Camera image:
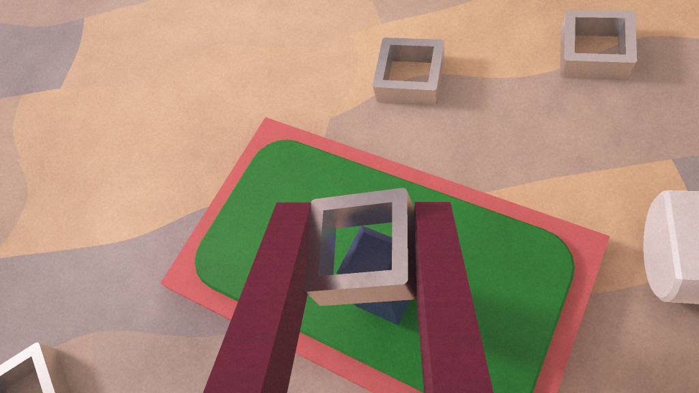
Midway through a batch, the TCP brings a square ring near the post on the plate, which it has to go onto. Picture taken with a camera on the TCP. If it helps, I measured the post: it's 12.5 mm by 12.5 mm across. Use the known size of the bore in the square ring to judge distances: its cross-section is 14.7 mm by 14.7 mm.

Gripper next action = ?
Swing the square ring's upper end 6.4° right and 7.0° to the near side, pivoting on its leading end. Roll it 25.3° clockwise, as seen from its upper end. Move the square ring 1.1 mm right and 1.7 mm to the far side. Then push it straight on.

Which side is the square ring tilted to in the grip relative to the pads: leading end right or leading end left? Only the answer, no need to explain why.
Right

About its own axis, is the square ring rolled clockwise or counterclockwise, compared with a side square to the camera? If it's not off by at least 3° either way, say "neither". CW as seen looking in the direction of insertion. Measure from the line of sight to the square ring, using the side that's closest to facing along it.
Clockwise
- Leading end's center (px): (367, 255)
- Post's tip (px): (372, 255)
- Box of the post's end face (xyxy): [346, 232, 398, 280]
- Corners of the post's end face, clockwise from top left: (363, 232), (398, 246), (382, 280), (346, 265)
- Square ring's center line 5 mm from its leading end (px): (360, 245)
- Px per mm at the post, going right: 4.6
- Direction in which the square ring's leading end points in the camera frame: [0.31, 0.50, 0.81]
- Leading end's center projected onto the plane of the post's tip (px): (370, 264)
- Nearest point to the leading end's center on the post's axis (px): (369, 247)
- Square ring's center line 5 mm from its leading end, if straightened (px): (364, 247)
